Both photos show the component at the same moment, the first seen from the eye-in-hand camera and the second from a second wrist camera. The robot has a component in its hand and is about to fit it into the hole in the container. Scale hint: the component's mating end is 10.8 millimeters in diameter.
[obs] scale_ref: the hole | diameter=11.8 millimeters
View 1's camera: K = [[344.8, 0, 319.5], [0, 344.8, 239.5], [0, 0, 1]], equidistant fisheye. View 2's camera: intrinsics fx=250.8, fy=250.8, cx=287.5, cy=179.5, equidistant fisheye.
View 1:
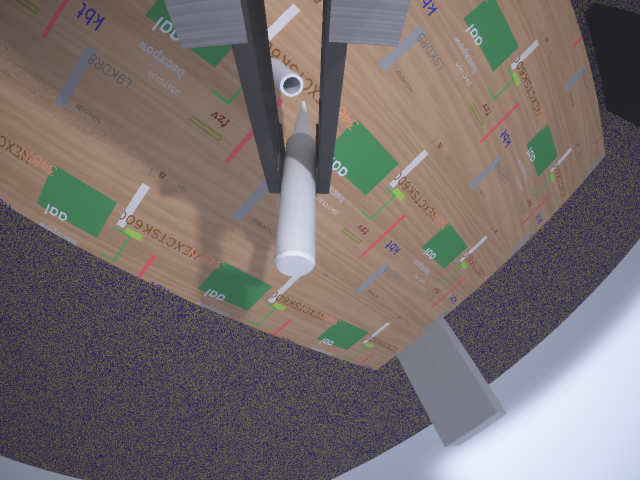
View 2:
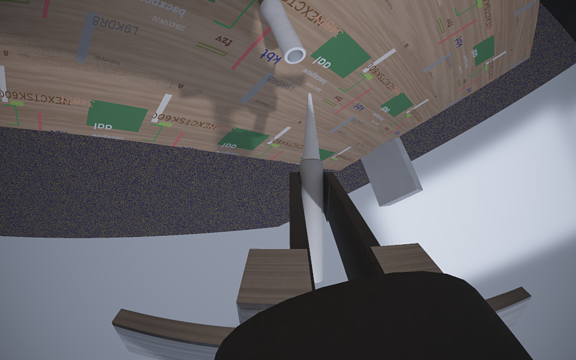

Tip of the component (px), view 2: [309, 93]
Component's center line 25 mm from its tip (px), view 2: [310, 129]
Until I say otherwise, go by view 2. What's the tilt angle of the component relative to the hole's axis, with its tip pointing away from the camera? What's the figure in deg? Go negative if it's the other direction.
-6.8
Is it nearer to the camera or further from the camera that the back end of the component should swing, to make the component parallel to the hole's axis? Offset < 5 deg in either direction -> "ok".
Nearer
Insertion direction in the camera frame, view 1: [-0.29, -0.59, 0.76]
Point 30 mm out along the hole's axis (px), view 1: [302, 95]
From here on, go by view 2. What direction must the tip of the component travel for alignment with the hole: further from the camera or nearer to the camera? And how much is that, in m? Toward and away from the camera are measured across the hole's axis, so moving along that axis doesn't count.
0.0029 m nearer
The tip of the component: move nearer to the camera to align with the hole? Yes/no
Yes
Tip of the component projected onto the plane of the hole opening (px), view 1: [290, 90]
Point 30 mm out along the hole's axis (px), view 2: [308, 85]
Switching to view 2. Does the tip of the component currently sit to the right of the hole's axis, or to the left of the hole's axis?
Left
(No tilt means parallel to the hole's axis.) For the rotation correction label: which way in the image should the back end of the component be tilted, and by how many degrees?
Right, 18.7°
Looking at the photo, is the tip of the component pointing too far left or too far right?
It's pointing too far right.
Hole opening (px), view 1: [291, 85]
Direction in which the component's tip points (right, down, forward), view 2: [0.00, -0.99, 0.13]
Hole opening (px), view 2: [295, 56]
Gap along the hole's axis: 0.0341 m
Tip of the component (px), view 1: [303, 102]
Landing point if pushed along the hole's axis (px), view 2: [294, 59]
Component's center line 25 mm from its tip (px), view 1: [302, 123]
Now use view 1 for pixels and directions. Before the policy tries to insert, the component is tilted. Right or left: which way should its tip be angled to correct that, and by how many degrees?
Left, 15.8 degrees
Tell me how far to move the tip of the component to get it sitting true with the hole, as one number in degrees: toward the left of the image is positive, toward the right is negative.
15.8°
